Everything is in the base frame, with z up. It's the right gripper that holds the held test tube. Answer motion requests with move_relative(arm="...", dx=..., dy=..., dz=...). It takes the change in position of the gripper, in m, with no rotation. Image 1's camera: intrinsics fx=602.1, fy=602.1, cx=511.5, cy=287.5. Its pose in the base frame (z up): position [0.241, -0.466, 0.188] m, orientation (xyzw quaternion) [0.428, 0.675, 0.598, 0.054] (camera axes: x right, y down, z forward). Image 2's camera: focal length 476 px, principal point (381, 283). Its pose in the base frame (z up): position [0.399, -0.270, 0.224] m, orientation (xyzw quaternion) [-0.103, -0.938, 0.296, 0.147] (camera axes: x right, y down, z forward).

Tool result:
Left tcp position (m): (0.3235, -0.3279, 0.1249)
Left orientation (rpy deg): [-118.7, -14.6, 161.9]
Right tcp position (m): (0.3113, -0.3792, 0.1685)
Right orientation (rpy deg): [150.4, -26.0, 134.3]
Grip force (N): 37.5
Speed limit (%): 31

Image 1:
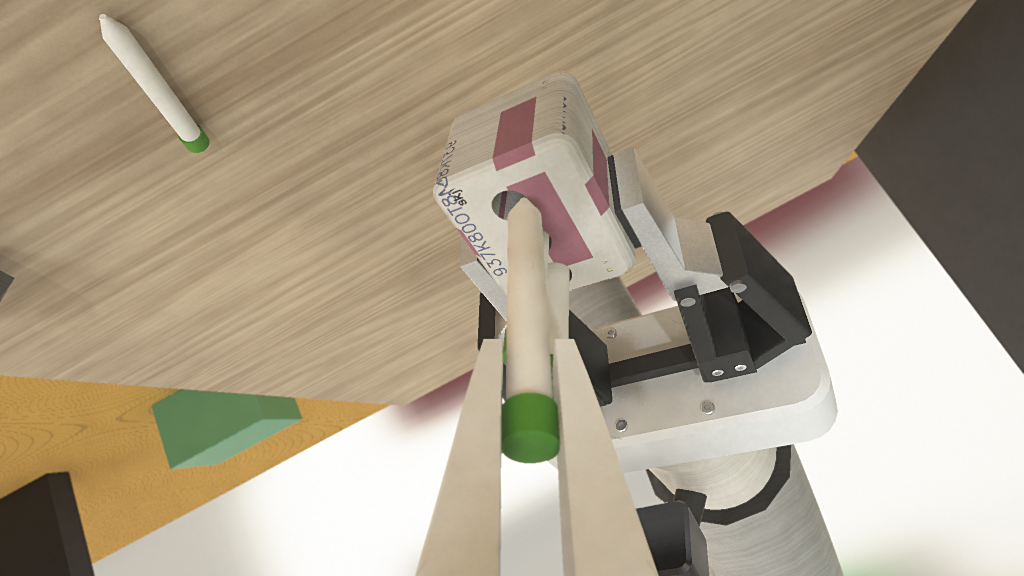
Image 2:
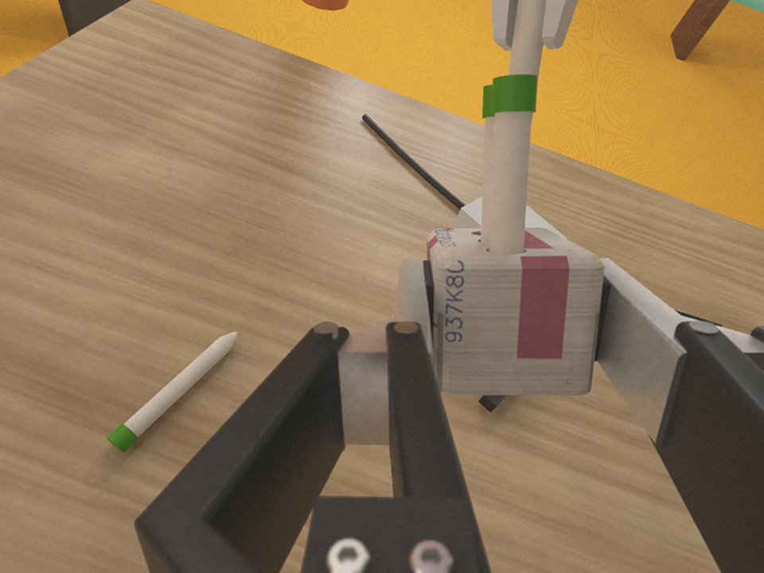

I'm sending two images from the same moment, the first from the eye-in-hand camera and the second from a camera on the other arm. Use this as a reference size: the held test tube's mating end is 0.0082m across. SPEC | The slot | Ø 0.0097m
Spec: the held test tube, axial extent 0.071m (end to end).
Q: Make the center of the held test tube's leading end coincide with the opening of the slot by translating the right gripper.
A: move_relative(arm="right", dx=0.0039, dy=-0.0005, dz=-0.0013)
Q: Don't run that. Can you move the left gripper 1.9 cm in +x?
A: move_relative(arm="left", dx=0.0190, dy=0.0000, dz=0.0000)
